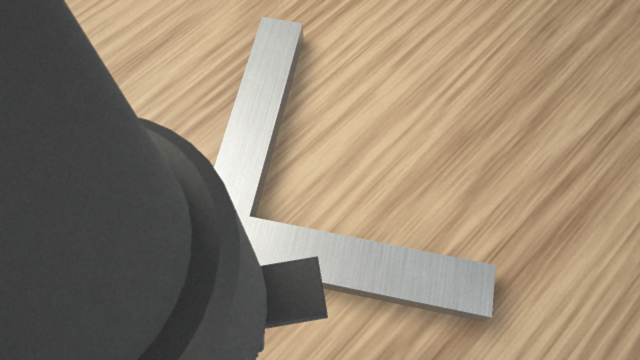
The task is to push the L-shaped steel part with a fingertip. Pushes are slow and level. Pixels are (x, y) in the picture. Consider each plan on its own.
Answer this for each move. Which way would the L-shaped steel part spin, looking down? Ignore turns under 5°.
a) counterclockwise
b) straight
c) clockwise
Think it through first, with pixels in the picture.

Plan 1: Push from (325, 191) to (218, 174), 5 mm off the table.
Center of mass: (299, 190)
Looking along the push, its line passes 3 mm right of the center of mass.
That leaves almost no lever to turn it.
Answer: b

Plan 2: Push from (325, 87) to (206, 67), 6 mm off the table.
Center of mass: (299, 190)
Looking along the push, its line passes 62 mm right of the center of mass.
Pushing on the right turns it counterclockwise.
Answer: a

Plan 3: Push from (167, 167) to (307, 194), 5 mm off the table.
Center of mass: (299, 190)
The line of the push goes through the center of mass.
That leaves almost no lever to turn it.
Answer: b

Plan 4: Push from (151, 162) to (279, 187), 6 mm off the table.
Center of mass: (299, 190)
The line of the push goes through the center of mass.
That leaves almost no lever to turn it.
Answer: b

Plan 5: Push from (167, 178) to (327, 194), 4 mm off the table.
Center of mass: (299, 190)
Looking along the push, its line passes 1 mm left of the center of mass.
That leaves almost no lever to turn it.
Answer: b

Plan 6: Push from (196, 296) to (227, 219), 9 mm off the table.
Center of mass: (299, 190)
Looking along the push, its line passes 29 mm left of the center of mass.
Pushing on the left turns it clockwise.
Answer: c

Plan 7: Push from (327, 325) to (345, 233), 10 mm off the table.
Center of mass: (299, 190)
Looking along the push, its line passes 26 mm right of the center of mass.
Pushing on the right turns it counterclockwise.
Answer: a

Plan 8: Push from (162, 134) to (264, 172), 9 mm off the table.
Center of mass: (299, 190)
Looking along the push, its line passes 2 mm left of the center of mass.
That leaves almost no lever to turn it.
Answer: b
